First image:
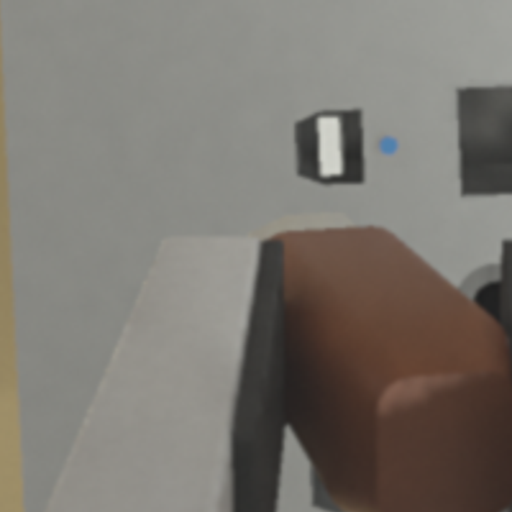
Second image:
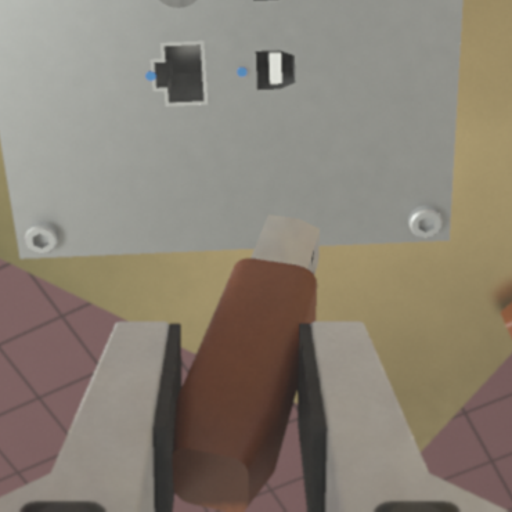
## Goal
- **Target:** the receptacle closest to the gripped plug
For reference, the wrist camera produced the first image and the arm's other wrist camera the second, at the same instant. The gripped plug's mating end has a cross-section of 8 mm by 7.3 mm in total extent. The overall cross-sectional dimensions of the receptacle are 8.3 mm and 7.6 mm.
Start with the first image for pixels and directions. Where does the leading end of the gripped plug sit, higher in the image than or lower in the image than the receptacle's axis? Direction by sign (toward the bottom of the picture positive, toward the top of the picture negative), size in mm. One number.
-3.1
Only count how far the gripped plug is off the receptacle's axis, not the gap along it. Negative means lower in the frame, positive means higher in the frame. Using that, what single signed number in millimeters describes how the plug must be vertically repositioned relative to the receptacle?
-3.1 mm
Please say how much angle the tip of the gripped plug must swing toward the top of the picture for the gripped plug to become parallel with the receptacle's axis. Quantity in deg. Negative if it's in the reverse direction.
3
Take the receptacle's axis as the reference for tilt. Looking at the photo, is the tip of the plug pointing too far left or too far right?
It's pointing too far left.
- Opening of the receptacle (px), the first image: (329, 147)
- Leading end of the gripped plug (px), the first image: (295, 265)
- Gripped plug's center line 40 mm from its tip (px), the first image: (436, 434)
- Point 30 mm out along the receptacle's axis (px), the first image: (314, 218)
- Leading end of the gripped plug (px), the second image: (293, 240)
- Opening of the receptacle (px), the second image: (275, 70)
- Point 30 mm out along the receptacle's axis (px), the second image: (283, 139)
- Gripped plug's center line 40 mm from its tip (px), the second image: (216, 463)
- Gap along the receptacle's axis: 55.8 mm
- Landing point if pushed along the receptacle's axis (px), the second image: (276, 84)
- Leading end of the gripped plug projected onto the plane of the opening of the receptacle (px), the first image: (328, 120)
